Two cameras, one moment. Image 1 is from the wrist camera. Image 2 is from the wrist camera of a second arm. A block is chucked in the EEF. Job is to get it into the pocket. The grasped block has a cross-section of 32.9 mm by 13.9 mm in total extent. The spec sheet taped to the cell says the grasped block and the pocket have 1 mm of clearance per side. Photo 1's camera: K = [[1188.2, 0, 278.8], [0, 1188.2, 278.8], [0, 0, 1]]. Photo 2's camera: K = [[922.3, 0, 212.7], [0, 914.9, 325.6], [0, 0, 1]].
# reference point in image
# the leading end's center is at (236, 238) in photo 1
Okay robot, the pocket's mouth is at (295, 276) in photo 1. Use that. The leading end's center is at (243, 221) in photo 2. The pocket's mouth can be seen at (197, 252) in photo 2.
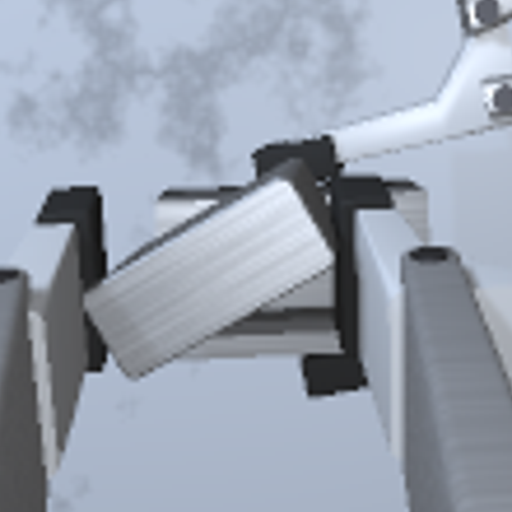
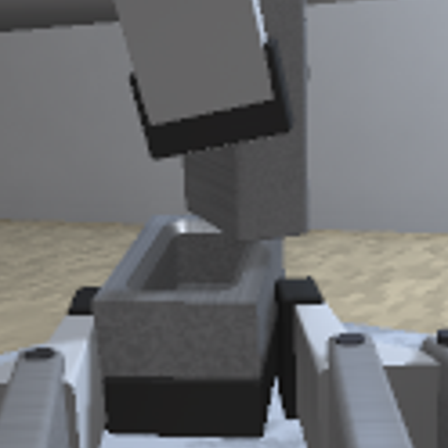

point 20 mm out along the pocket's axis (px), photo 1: (301, 297)
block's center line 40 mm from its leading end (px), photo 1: (209, 276)
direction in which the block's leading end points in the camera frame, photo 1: [0.05, -0.16, 0.99]
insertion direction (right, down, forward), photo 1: [-0.03, -0.16, 0.99]
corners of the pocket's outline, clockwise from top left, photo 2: (173, 223), (250, 222), (225, 288), (134, 288)
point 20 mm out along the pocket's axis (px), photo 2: (189, 147)
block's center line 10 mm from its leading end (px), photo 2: (241, 169)
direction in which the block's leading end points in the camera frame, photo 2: [0.05, 0.94, 0.33]
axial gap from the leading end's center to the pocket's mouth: 2.9 mm
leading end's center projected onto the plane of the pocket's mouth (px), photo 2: (243, 235)
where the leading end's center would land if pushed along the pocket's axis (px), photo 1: (236, 236)

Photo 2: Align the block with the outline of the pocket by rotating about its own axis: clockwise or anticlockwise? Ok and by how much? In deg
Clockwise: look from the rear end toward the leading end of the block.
clockwise, 28.3 degrees

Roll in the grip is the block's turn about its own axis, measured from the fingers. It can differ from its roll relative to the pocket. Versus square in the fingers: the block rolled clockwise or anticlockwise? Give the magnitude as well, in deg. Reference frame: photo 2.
anticlockwise, 28.2 degrees

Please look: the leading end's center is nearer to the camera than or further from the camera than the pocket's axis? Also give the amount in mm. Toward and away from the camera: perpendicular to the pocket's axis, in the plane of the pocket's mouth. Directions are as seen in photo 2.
further, 8.4 mm

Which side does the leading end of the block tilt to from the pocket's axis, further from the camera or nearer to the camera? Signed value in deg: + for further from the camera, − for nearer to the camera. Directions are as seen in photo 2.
-4.9

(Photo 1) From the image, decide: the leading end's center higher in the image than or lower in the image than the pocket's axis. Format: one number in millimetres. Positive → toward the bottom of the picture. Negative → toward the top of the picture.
-7.1
